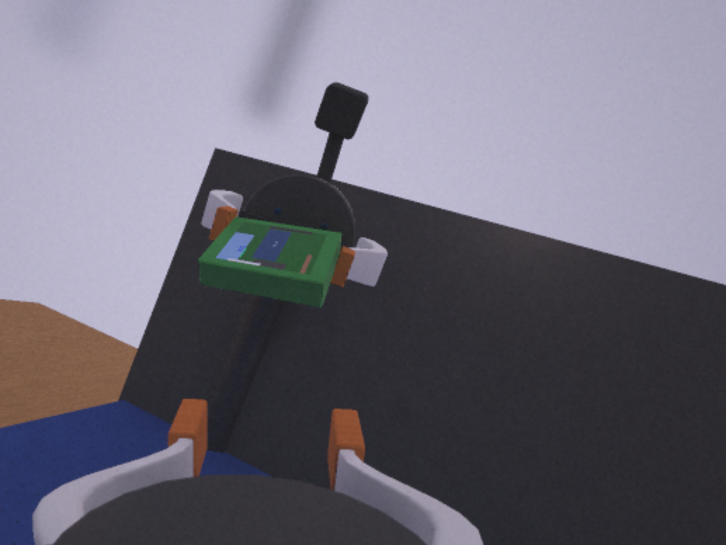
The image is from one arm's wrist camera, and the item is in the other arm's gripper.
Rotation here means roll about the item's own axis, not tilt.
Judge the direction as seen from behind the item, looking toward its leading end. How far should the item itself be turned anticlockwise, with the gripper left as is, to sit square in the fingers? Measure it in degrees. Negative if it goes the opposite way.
12
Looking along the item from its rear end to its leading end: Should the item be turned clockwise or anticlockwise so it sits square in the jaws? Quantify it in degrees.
12° anticlockwise
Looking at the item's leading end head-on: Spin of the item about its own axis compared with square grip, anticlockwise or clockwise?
Anticlockwise
